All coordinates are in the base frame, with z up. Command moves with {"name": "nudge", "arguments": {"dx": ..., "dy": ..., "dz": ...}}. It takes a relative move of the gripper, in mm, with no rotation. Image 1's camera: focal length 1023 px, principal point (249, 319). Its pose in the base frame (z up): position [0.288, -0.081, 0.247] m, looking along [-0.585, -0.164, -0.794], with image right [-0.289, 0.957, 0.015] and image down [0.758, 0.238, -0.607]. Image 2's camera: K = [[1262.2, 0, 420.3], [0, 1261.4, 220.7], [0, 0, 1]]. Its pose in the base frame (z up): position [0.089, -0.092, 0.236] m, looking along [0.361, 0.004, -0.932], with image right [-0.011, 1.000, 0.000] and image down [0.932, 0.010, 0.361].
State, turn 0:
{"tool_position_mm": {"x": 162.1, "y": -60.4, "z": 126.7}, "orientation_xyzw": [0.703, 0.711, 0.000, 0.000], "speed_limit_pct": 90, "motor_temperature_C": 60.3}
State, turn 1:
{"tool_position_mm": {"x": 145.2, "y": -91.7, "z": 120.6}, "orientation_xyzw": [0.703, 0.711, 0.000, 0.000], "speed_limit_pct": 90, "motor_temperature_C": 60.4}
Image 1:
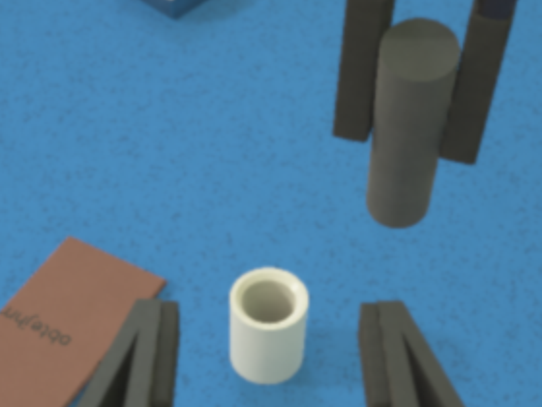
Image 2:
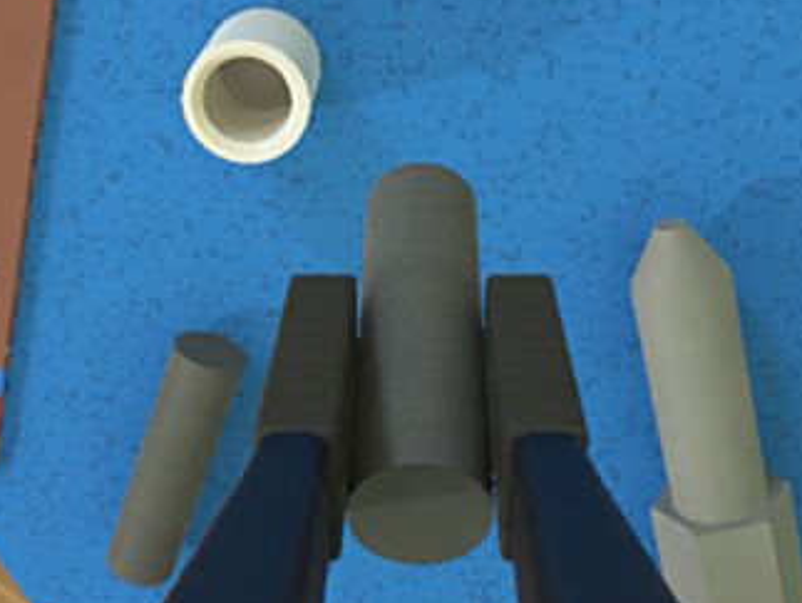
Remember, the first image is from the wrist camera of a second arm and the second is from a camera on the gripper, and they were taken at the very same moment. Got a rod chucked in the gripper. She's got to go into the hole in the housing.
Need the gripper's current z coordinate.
120.6 mm

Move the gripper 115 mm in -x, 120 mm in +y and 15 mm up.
{"name": "nudge", "arguments": {"dx": -115.0, "dy": 120.0, "dz": 15.0}}

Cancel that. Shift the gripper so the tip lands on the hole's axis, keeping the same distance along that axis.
{"name": "nudge", "arguments": {"dx": -0.6, "dy": -25.9, "dz": 0.0}}
